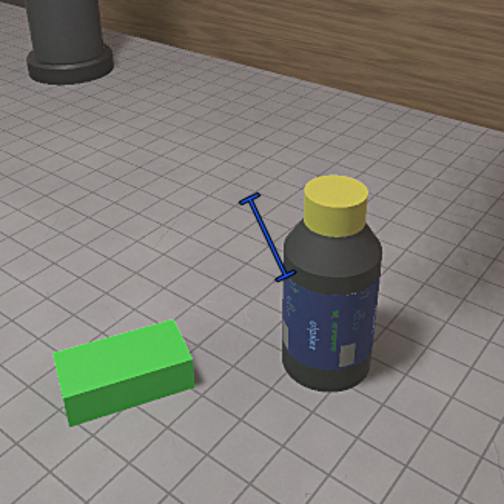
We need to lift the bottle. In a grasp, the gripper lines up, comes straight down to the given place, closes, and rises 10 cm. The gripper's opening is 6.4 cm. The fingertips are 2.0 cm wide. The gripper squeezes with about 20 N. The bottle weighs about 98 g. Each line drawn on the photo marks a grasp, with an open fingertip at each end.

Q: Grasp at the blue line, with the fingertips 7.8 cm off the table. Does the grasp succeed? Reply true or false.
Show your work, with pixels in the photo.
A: Open fingertips: (249, 198) and (285, 275)
Way in: clear.
Between the pads: nothing. They close 0.3 cm to the side of it.
Answer: false
